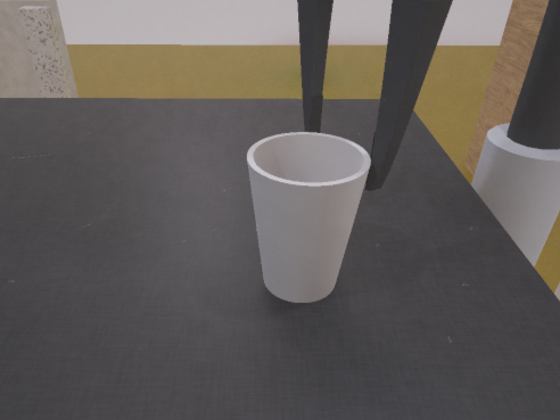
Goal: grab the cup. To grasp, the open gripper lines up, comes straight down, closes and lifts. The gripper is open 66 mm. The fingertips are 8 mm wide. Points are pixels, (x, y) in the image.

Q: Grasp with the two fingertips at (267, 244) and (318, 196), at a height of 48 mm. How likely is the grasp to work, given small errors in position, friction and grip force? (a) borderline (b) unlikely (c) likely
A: b
